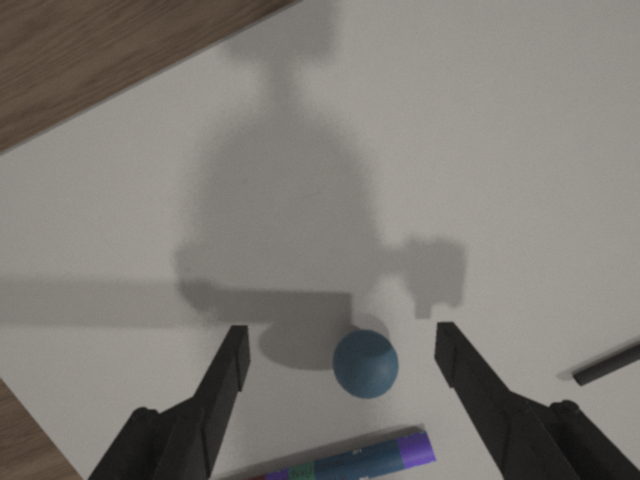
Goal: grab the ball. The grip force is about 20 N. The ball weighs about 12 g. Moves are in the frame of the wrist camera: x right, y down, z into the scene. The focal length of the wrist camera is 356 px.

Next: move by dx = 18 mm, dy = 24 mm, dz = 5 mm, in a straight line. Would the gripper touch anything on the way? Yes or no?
No

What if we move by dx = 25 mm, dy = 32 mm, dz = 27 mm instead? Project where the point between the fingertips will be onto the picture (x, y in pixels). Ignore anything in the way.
(384, 387)

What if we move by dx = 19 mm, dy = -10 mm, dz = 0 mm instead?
(383, 319)

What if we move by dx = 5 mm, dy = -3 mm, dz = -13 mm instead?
(355, 344)

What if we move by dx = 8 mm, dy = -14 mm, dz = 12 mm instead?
(357, 306)
